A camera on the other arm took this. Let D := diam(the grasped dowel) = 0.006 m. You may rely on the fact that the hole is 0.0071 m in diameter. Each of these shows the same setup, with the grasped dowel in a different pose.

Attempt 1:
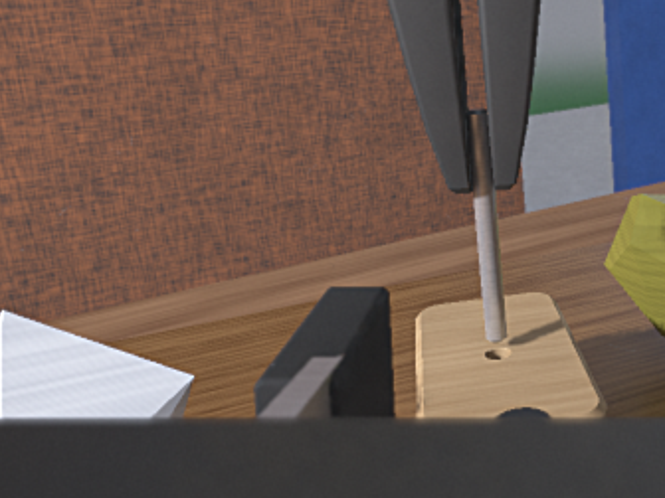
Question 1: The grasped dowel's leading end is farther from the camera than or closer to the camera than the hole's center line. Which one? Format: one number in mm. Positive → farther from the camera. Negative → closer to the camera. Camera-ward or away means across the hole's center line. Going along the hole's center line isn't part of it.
+2.8
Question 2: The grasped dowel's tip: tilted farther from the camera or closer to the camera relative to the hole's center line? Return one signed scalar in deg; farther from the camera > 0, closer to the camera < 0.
+2
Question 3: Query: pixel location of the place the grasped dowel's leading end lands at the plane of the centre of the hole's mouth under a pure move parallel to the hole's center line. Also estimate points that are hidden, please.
[497, 349]

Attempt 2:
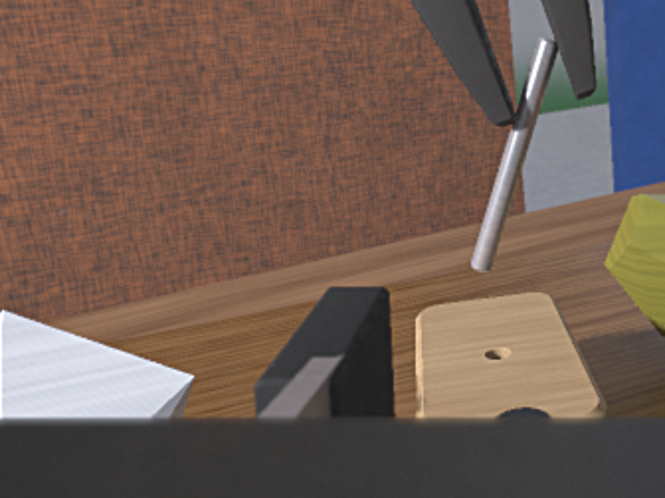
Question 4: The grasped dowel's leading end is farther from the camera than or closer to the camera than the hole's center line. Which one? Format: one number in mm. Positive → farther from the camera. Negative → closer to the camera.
+3.0
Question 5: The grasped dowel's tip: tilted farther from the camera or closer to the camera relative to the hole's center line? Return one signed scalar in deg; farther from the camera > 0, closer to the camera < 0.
-1
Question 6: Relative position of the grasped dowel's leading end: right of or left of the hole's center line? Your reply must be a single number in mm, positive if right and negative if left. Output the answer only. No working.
-2.8
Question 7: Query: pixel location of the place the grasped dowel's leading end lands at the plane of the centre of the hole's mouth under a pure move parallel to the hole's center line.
[487, 350]

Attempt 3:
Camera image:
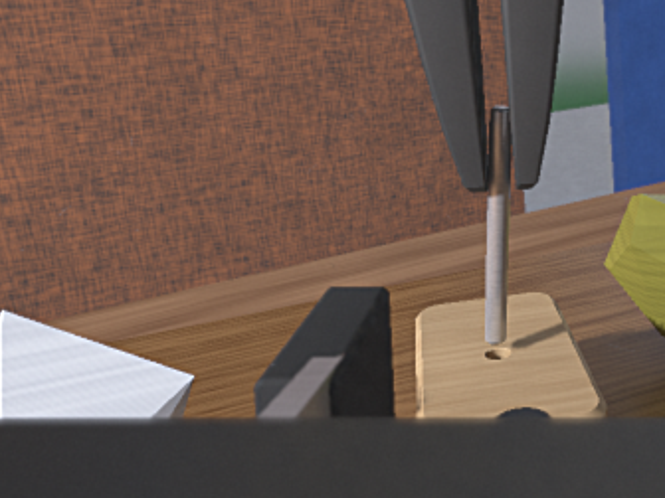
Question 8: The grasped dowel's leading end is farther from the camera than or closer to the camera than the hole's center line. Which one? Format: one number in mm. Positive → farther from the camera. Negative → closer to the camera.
+0.1
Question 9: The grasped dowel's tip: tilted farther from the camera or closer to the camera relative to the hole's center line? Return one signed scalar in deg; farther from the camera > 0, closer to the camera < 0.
+1
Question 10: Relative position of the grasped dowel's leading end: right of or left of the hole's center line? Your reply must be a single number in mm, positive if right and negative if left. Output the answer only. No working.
-0.5
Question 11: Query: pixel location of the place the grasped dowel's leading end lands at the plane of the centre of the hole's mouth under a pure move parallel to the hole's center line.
[496, 353]
